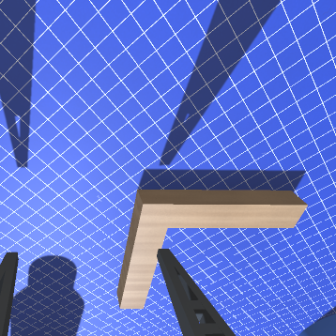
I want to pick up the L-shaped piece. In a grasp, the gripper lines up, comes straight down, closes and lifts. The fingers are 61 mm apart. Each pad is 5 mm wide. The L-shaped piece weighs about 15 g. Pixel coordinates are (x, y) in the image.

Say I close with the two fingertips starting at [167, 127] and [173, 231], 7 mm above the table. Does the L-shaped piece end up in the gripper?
Yes
